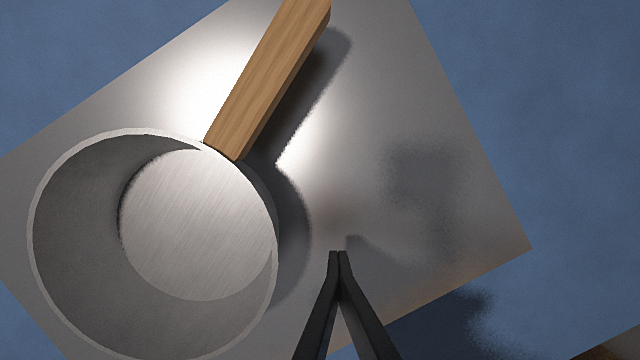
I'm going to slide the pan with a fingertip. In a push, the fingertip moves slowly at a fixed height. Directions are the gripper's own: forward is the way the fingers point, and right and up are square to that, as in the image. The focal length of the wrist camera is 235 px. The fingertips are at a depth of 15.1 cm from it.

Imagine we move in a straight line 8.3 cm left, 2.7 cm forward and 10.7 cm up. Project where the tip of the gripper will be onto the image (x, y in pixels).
(197, 84)

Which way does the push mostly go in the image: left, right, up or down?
up

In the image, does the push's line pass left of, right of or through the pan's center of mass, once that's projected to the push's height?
Right of it

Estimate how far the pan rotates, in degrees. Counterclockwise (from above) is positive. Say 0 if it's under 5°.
21
